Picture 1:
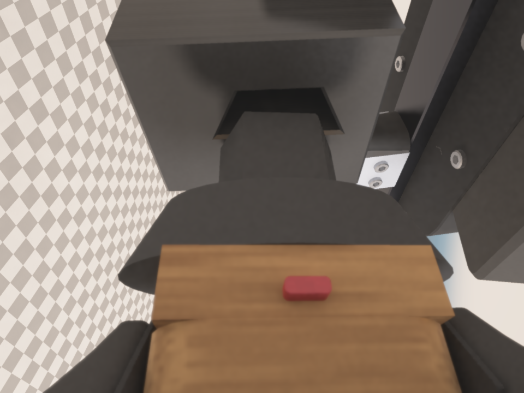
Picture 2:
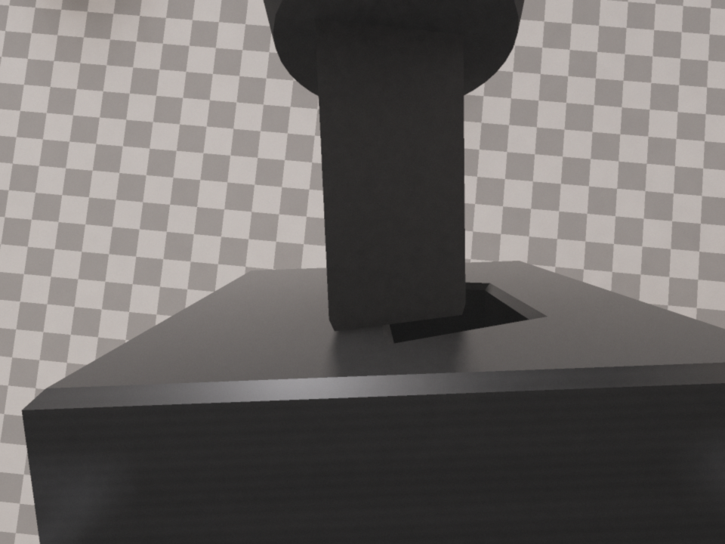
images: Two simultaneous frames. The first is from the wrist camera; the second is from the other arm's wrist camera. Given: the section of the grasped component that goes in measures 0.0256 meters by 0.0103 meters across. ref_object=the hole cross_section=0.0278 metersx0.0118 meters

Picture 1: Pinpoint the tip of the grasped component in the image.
(278, 129)

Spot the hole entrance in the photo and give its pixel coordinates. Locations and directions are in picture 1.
(278, 114)

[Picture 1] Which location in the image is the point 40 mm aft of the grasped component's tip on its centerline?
(292, 310)

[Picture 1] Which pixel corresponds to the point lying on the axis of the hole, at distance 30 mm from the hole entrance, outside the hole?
(289, 239)

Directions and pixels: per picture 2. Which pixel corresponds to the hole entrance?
(445, 299)

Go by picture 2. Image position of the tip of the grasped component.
(401, 299)

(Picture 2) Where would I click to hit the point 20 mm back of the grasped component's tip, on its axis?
(396, 84)

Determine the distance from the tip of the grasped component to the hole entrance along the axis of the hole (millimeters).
0.1 mm

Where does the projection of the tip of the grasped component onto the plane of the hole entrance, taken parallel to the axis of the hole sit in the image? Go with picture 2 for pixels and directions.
(401, 300)

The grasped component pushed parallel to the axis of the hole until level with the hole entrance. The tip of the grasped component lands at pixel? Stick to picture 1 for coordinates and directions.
(278, 129)

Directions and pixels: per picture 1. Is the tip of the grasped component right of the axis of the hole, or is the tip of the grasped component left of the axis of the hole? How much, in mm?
left, 0.5 mm

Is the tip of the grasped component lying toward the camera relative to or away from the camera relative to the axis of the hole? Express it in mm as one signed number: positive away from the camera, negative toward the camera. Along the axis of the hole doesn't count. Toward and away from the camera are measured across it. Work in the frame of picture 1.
4.2

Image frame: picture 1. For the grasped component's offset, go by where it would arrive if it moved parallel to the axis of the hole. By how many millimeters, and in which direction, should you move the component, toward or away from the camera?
4.2 mm toward the camera

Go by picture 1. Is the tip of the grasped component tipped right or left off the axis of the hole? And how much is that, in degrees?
0°

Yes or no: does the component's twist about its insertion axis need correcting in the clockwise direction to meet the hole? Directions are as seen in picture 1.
No

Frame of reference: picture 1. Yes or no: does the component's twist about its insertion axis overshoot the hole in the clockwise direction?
Yes
